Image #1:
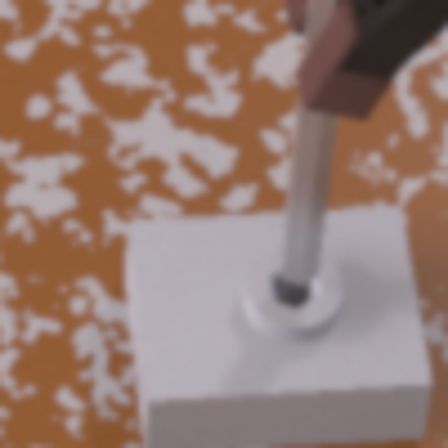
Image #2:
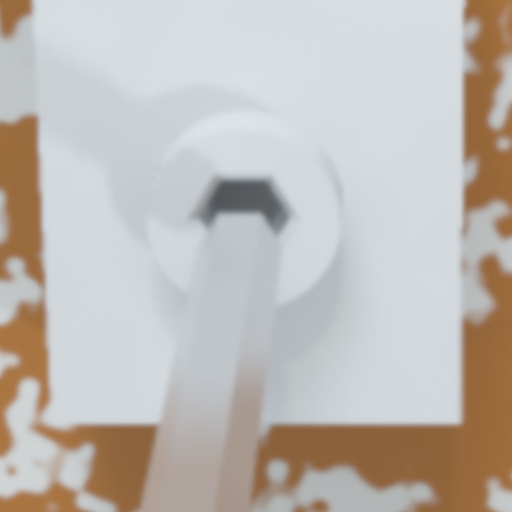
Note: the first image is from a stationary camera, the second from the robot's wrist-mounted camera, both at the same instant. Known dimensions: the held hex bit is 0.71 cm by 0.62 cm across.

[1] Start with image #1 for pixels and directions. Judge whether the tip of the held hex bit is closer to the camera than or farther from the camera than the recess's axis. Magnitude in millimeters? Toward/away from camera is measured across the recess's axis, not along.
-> 0 mm

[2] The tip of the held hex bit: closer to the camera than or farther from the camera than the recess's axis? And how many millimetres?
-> 0 mm

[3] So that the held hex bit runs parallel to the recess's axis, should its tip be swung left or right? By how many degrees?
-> 0°

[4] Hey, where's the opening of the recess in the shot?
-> (294, 286)

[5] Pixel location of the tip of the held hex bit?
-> (298, 270)

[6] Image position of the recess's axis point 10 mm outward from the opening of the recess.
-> (298, 250)

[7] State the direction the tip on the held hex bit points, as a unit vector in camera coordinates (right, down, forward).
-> [-0.05, 0.72, 0.69]

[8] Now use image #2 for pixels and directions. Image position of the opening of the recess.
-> (243, 221)

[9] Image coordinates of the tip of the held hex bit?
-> (240, 245)

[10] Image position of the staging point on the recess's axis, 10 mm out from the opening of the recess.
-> (235, 267)

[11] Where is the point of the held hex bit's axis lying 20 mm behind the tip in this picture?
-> (222, 347)

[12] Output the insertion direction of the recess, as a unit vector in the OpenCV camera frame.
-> [0.00, -0.28, 0.96]

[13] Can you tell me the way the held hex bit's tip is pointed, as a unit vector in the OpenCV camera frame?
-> [0.00, -0.28, 0.96]

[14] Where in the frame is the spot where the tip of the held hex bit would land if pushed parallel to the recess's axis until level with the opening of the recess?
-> (243, 225)

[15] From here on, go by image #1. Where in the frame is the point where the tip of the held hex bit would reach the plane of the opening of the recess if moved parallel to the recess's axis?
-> (296, 286)

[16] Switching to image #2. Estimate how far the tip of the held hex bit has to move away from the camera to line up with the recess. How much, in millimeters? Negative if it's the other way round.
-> 0
